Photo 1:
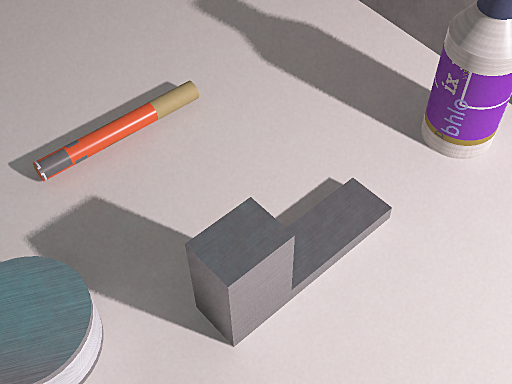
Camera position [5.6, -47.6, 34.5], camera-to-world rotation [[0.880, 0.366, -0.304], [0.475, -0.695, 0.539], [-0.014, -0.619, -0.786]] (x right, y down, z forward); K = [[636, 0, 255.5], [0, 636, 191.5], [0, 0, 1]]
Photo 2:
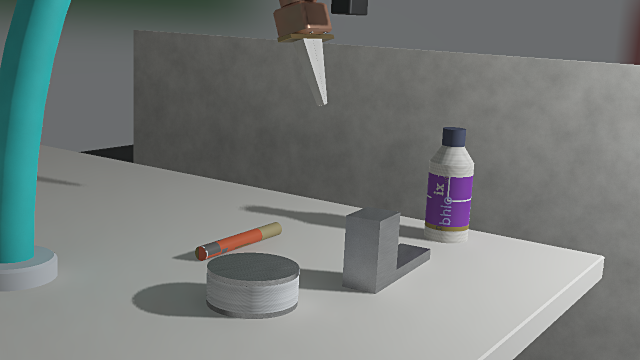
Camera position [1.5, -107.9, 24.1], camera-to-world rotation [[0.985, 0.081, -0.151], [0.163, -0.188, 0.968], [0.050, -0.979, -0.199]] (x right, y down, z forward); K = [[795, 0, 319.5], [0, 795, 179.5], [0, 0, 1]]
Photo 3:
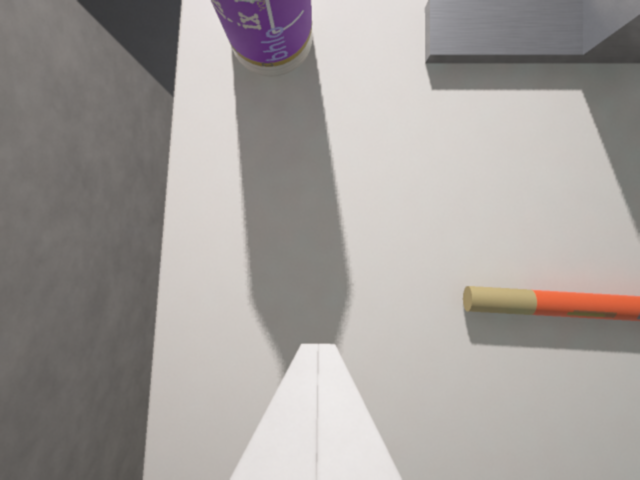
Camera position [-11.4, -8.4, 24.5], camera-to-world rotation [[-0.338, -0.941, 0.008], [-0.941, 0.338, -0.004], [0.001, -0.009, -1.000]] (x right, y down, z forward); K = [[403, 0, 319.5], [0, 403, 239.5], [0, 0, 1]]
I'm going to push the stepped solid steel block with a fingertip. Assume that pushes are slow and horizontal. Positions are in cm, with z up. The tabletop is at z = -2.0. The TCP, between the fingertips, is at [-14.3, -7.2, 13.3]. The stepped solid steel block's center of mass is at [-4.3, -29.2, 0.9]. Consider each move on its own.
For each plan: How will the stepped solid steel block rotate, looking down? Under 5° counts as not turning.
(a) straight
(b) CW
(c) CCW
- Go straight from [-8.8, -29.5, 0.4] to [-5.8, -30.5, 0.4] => c
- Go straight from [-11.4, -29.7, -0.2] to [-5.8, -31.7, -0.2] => c
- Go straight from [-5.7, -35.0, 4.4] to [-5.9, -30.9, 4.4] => b
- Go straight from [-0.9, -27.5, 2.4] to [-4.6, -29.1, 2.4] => a
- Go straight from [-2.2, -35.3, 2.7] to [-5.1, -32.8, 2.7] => b
